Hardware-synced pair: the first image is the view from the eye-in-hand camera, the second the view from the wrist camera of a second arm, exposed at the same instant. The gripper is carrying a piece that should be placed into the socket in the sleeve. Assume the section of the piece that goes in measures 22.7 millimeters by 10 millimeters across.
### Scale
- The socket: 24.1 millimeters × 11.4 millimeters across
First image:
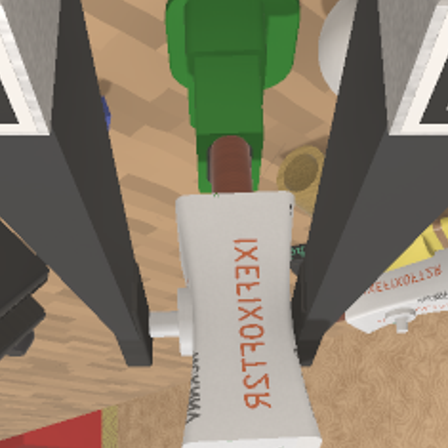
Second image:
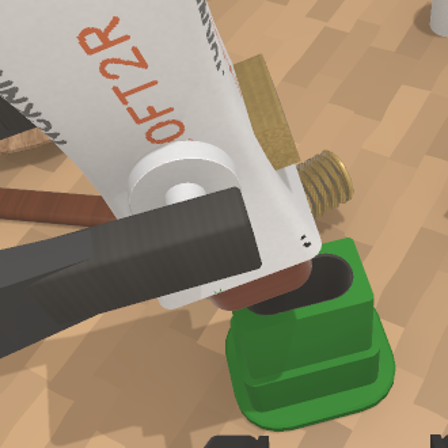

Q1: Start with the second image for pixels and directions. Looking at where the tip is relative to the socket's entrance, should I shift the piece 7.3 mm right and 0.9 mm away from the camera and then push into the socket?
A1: No. Tilt the piece's rear end 11° right, pivoting on its tip. Then make that move, and slide it straight in.

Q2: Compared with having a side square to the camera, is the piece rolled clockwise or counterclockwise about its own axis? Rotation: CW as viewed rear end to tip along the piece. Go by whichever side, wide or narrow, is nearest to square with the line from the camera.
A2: Clockwise

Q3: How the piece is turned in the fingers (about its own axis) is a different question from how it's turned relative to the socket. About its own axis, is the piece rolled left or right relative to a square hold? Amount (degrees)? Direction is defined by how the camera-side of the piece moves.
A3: 0°
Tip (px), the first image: x=229, y=165
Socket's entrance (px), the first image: x=229, y=165
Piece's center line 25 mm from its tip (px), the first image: x=235, y=244
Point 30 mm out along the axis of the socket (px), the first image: x=233, y=267
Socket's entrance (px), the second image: x=296, y=283
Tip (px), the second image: x=261, y=281
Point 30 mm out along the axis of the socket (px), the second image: x=284, y=193
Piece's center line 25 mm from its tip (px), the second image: x=220, y=212
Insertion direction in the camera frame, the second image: [0.08, 0.53, 0.84]
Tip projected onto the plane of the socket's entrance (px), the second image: x=264, y=292
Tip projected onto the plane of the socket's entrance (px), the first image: x=228, y=150
